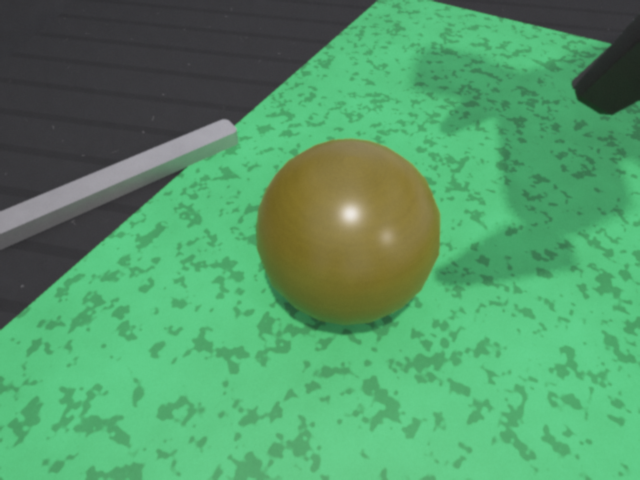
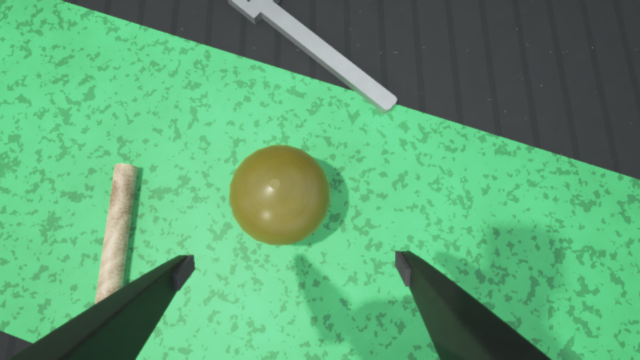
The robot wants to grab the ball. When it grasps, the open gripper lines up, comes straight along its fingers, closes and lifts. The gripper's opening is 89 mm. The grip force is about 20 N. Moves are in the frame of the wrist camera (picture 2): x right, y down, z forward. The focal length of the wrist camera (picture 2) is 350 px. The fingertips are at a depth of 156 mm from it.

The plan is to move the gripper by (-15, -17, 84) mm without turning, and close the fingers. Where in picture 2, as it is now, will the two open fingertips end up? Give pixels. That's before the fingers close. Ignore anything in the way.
(216, 208) and (346, 205)

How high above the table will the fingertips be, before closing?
44 mm

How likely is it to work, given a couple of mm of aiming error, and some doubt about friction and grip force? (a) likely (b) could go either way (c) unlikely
a
